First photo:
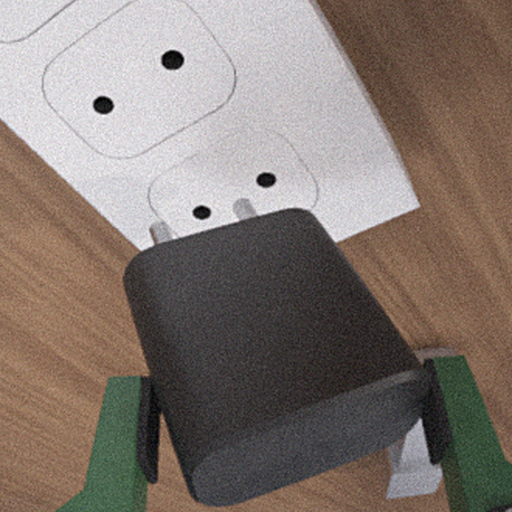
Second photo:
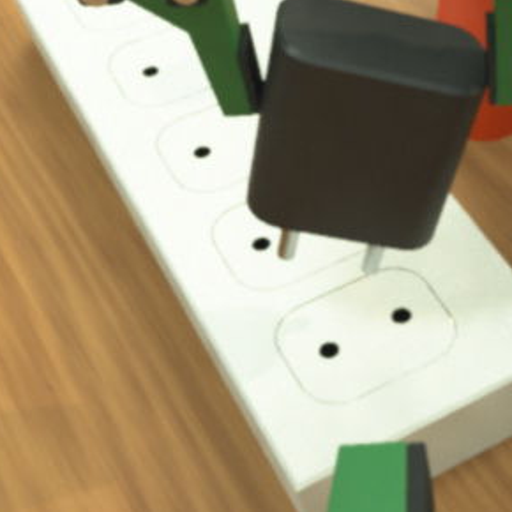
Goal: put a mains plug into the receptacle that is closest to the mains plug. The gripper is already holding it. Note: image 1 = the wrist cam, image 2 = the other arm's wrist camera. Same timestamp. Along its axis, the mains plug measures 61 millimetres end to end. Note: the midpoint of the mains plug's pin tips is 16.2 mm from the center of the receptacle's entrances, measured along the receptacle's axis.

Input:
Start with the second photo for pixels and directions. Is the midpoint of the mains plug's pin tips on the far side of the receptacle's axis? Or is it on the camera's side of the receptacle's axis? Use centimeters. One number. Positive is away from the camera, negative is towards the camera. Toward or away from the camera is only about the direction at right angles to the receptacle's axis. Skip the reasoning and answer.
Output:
0.94
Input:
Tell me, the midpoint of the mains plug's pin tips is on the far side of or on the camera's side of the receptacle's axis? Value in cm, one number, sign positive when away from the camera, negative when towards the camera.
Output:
0.94
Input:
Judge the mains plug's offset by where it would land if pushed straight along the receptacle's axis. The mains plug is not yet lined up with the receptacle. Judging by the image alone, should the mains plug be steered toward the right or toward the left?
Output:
Toward the right
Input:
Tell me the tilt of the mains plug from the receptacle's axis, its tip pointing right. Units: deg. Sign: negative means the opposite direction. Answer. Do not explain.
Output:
-18
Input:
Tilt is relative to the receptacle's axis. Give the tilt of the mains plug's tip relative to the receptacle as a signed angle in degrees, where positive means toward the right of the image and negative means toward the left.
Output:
-18°
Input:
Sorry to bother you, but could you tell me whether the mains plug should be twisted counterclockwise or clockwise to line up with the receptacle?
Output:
Counterclockwise
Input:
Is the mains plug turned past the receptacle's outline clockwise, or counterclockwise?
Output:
clockwise
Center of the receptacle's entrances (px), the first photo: (233, 196)
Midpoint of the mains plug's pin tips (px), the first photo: (199, 215)
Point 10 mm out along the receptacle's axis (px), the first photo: (233, 223)
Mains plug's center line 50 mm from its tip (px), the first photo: (287, 391)
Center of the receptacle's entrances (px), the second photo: (365, 332)
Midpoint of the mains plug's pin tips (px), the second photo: (327, 262)
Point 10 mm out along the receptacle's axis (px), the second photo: (360, 306)
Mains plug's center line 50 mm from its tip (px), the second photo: (373, 87)
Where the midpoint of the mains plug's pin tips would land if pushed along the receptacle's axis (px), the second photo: (337, 306)
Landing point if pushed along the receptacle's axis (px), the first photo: (202, 172)
